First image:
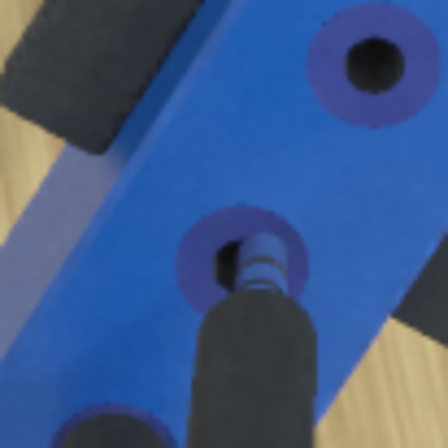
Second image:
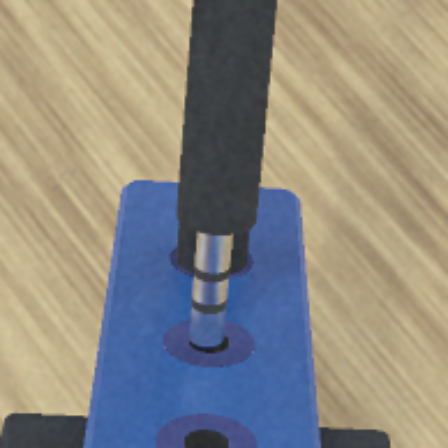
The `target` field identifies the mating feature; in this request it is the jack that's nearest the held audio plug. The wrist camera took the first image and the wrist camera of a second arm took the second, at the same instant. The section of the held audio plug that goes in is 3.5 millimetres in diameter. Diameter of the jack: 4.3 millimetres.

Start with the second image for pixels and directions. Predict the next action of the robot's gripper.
Shift the held audio plug 2.2 mm away from the camera. Then guide it straight in.
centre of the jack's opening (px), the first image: (242, 266)
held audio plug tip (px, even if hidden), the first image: (262, 253)
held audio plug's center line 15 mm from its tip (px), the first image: (256, 350)
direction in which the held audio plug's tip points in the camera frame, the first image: [-0.07, -0.24, 0.97]
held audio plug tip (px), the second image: (205, 342)
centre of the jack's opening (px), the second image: (209, 342)
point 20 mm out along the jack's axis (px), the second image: (224, 163)
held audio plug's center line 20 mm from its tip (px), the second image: (221, 161)
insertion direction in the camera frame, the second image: [-0.10, 0.95, 0.29]
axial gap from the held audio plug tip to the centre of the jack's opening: 1.3 mm
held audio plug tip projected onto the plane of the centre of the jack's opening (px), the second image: (204, 353)
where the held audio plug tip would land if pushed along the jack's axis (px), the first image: (263, 245)
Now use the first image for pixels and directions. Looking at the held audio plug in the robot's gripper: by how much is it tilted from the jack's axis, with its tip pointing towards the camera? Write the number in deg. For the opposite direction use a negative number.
0.0
